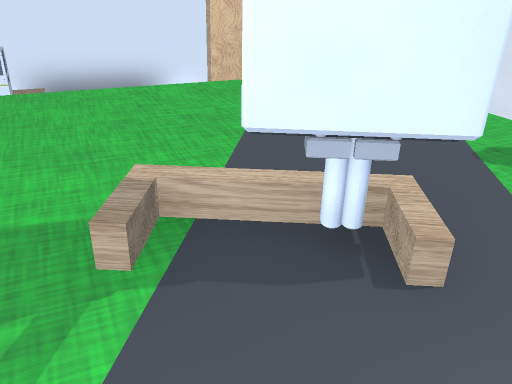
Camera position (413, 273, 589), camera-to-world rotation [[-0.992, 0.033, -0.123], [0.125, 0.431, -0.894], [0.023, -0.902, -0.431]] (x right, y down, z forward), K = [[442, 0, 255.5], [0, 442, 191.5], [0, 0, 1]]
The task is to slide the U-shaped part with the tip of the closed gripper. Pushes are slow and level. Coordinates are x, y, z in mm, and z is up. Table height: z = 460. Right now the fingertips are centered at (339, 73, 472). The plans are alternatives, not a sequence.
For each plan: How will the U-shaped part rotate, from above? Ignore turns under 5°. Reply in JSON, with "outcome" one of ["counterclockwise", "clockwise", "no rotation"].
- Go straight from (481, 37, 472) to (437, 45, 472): {"outcome": "no rotation"}
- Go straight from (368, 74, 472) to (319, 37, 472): {"outcome": "counterclockwise"}
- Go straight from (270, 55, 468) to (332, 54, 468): {"outcome": "no rotation"}
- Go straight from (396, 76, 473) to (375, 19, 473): {"outcome": "clockwise"}
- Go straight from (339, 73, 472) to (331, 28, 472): {"outcome": "counterclockwise"}
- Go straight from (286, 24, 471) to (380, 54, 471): {"outcome": "clockwise"}
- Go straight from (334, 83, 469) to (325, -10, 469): {"outcome": "counterclockwise"}
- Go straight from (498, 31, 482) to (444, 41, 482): {"outcome": "no rotation"}
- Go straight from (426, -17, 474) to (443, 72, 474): {"outcome": "counterclockwise"}
